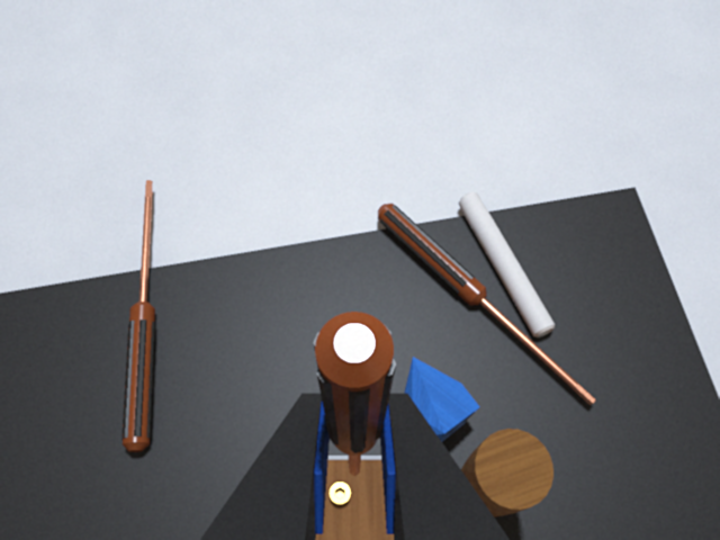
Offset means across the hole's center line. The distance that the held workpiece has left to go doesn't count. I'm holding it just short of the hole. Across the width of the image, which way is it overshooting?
To the right.

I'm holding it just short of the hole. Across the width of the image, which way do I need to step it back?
To the left.
